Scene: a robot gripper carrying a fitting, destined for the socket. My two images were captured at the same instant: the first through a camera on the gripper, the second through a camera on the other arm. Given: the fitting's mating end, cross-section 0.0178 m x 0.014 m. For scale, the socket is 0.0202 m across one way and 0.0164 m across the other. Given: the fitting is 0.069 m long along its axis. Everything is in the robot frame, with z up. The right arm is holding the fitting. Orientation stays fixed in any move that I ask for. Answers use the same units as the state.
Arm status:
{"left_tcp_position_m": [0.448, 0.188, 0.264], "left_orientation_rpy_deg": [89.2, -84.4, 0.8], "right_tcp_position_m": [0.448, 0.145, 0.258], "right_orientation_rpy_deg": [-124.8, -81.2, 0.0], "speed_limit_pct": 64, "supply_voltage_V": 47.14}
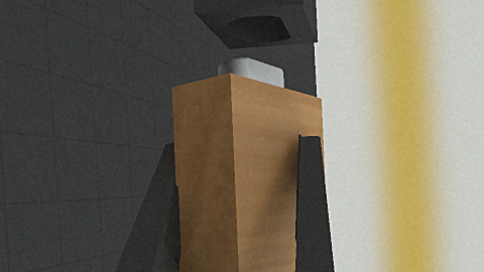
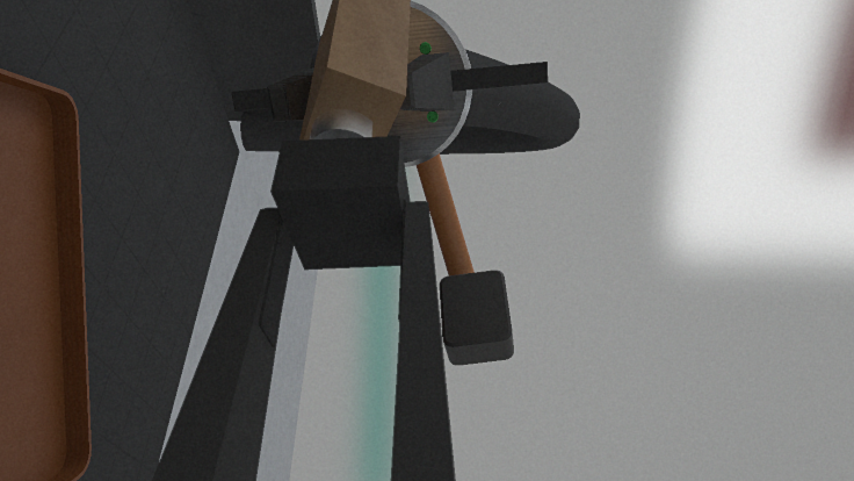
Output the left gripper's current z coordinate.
0.264
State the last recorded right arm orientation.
[-124.8, -81.2, 0.0]
